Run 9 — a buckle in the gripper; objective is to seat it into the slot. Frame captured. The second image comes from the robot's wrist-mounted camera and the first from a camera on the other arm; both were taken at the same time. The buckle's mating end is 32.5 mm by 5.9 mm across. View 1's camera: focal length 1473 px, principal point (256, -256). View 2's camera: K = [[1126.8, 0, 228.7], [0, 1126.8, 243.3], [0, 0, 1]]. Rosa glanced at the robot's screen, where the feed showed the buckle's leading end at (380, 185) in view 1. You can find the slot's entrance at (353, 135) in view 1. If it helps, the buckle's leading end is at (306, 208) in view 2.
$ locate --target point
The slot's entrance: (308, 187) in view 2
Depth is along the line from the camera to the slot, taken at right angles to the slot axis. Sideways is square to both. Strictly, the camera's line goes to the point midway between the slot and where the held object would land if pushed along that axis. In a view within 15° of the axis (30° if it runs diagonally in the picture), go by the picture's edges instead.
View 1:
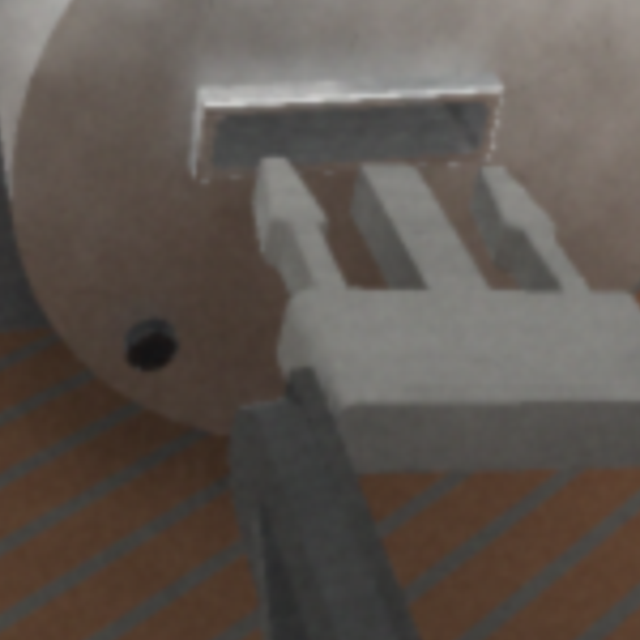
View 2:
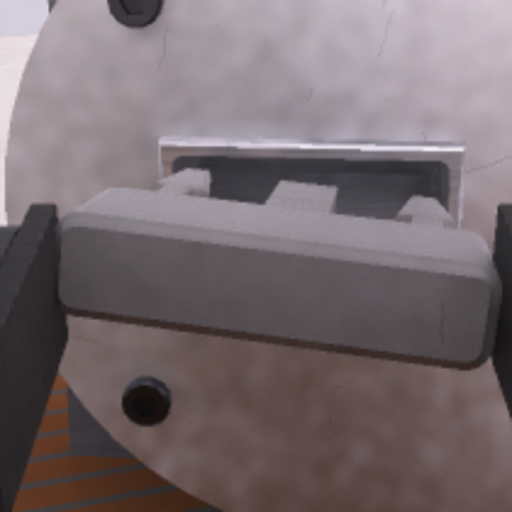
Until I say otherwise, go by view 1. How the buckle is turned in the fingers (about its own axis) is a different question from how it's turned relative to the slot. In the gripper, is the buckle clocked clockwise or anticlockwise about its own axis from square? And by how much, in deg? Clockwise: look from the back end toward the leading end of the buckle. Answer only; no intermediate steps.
clockwise, 6°

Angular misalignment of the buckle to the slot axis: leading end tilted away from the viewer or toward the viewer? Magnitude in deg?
away, 5°

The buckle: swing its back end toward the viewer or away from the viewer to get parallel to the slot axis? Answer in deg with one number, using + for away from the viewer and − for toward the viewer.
5

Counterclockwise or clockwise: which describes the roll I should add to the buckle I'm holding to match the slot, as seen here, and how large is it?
Counterclockwise, 5°.

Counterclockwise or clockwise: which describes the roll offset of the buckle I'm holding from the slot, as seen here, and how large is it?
Clockwise, 5°.
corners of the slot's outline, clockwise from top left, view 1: (216, 116), (490, 100), (480, 152), (210, 170)
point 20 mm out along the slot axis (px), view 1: (410, 246)
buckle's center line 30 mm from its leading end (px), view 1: (479, 361)
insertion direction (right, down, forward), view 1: [-0.25, -0.35, 0.90]
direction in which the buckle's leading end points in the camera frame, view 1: [-0.23, -0.27, 0.94]
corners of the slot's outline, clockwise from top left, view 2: (171, 155), (451, 161), (447, 220), (172, 213)
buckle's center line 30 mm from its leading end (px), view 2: (280, 266)
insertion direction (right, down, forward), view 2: [0.12, -0.28, 0.95]
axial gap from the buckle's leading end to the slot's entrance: 9.5 mm
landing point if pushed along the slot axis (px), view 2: (310, 188)
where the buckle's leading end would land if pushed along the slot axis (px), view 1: (354, 135)

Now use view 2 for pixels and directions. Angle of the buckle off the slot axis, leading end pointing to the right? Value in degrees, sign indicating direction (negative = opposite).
2

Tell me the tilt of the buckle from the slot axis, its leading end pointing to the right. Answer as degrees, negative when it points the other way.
2
